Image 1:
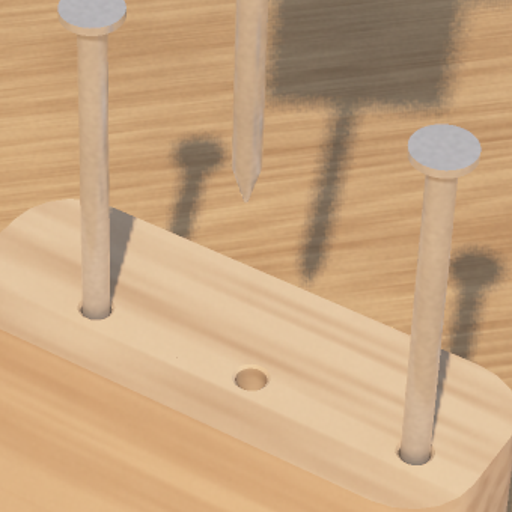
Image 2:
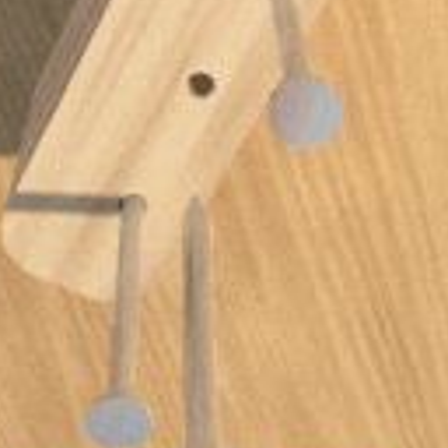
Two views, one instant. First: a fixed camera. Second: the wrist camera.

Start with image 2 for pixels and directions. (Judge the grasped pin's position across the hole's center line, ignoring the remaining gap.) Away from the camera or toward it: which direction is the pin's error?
Away from the camera.
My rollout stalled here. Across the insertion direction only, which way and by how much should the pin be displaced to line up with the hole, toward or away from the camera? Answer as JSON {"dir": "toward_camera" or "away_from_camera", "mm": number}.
{"dir": "toward_camera", "mm": 1.3}
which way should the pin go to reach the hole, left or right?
right
